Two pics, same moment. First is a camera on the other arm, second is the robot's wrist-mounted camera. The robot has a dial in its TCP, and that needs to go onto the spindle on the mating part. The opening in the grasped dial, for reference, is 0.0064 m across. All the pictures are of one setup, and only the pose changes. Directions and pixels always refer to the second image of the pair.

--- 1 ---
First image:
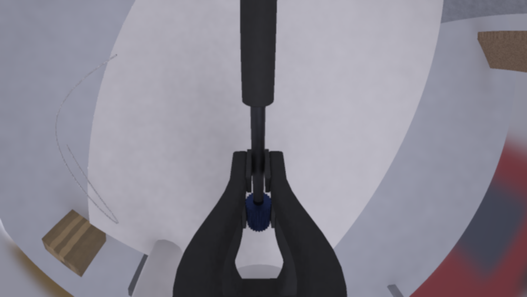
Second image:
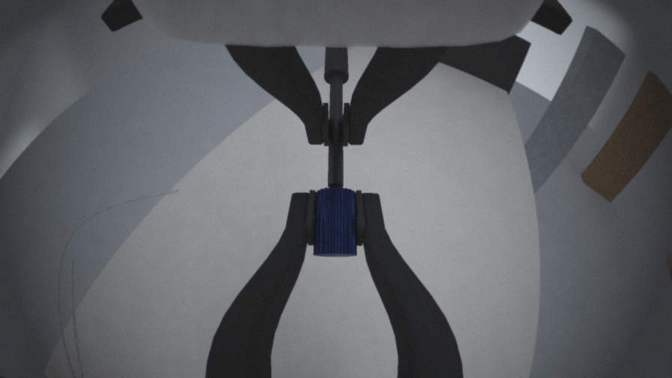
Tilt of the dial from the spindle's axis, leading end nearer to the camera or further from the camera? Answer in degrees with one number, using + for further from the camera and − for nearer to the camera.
0.0

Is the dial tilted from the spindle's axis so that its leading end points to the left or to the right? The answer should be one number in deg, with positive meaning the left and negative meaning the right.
0.0

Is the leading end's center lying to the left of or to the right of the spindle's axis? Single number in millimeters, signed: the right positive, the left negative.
0.0

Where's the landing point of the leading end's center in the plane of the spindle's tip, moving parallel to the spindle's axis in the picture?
[335, 188]

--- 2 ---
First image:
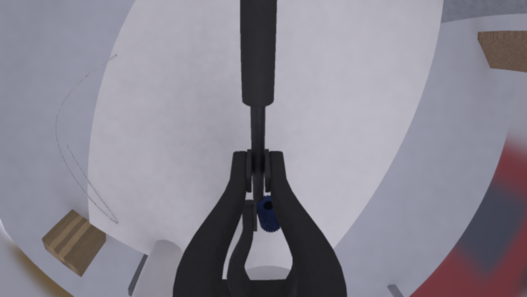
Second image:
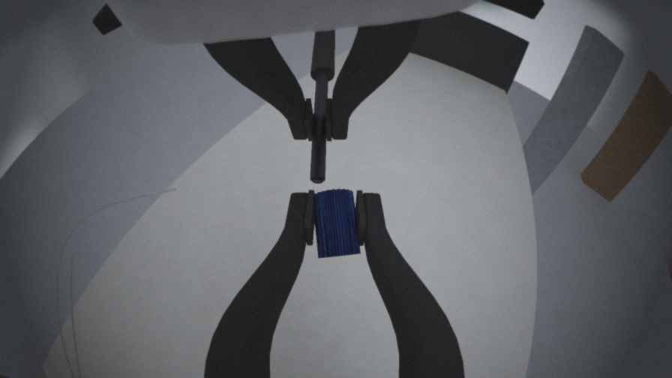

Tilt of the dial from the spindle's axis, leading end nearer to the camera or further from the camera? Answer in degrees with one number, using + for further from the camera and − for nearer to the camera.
-4.3

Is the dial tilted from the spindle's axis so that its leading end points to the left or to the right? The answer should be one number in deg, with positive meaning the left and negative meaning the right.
6.7

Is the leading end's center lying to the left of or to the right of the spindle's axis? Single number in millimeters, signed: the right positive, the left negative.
5.9

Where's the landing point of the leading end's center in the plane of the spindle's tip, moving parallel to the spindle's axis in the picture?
[332, 181]
